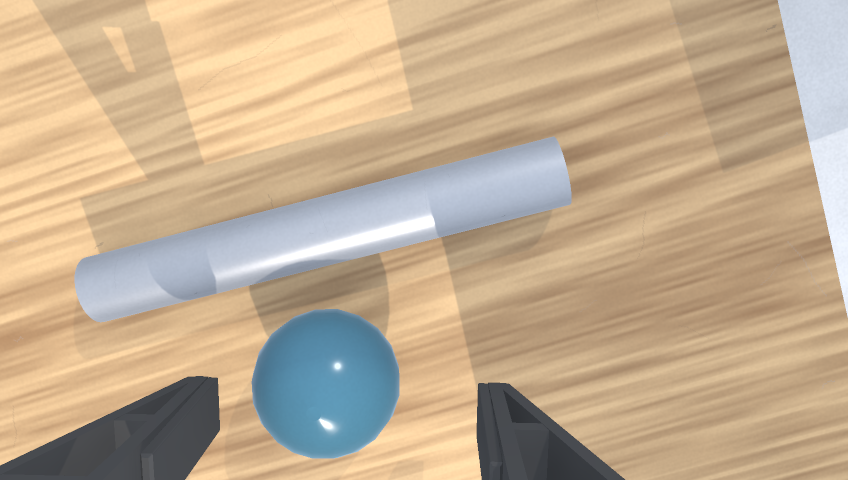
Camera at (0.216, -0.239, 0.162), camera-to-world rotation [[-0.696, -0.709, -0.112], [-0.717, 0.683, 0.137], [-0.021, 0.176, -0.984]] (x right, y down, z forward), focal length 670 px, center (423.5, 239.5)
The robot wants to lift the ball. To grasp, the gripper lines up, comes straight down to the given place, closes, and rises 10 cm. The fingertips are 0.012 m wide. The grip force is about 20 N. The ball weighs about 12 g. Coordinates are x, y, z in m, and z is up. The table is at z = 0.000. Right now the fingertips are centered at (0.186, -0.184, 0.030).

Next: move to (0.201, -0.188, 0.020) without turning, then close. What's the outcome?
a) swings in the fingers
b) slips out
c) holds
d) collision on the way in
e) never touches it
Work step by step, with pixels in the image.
Open fingertips: (201, 326) and (444, 331)
Their height above the table: 0.020 m
Way in: clear.
The fingers overlap it by 0.012 m from their tips.
They meet a corner or a slope.
That's too steep for friction to hold.
Answer: b

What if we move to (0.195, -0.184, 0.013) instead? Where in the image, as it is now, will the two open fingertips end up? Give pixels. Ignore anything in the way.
(215, 345) and (445, 350)
